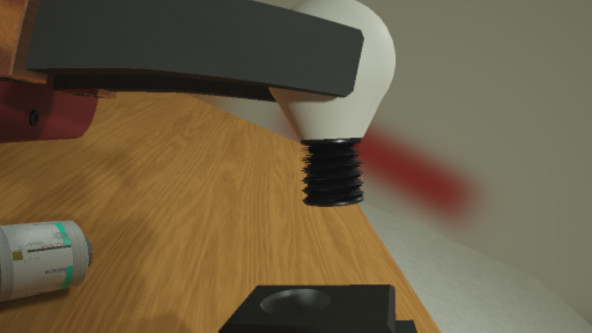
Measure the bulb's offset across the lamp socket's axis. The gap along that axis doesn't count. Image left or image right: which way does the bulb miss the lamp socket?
Image right

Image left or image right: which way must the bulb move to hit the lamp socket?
Image left

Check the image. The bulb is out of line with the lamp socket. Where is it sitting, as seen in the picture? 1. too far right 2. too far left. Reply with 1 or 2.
1

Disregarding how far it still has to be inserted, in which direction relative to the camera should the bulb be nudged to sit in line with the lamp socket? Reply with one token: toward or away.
toward
